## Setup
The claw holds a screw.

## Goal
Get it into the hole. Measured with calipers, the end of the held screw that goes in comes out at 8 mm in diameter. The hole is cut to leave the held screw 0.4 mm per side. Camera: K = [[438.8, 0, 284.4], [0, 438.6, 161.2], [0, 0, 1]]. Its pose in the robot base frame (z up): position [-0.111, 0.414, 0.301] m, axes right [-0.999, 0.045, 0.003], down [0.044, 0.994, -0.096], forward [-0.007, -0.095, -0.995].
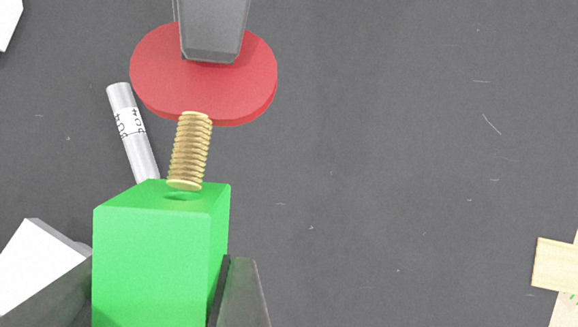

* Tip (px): [183, 186]
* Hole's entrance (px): [182, 196]
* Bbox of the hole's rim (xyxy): [161, 191, 202, 200]
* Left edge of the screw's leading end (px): [166, 183]
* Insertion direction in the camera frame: [-0.07, 0.99, 0.13]
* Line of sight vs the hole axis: 77°
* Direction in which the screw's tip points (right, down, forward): [-0.12, 0.95, -0.28]
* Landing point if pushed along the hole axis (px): [183, 193]
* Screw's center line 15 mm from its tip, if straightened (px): [186, 118]

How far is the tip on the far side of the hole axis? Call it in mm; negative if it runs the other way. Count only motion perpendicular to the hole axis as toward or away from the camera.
2.7

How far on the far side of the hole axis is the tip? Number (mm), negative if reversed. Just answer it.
2.7

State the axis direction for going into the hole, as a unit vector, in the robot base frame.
[0.12, 0.97, -0.22]

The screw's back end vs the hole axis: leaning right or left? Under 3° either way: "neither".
Right

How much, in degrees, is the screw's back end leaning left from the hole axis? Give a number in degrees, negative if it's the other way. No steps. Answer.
-8

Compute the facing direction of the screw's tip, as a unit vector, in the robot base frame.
[0.16, 0.97, 0.19]

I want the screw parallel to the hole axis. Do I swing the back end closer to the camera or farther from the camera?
Closer

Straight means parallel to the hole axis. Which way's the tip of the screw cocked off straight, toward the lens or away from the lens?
Toward

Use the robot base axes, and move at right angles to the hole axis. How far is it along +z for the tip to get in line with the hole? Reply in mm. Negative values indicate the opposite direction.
2.6

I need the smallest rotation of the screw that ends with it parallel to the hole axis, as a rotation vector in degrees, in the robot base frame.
[-24, 3, 3]
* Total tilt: 24°
